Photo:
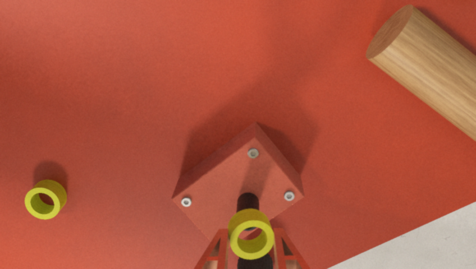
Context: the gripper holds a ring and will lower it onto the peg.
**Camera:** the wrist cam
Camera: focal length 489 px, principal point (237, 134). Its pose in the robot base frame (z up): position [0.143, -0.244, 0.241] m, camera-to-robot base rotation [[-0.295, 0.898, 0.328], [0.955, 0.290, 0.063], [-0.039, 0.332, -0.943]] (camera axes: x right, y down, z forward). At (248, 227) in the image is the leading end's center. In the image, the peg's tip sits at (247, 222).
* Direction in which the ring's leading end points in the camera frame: [-0.13, -0.33, 0.93]
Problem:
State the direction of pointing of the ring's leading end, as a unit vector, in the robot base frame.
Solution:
[0.04, -0.16, -0.99]
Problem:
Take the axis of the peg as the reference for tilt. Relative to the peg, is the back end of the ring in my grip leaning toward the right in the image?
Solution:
Yes
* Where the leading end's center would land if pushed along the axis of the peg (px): (248, 223)
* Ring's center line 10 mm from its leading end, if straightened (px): (248, 239)
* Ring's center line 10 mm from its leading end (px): (252, 239)
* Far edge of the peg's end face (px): (247, 229)
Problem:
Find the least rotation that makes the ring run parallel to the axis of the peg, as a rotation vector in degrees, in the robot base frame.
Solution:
[9, 3, 0]
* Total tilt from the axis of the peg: 10 deg
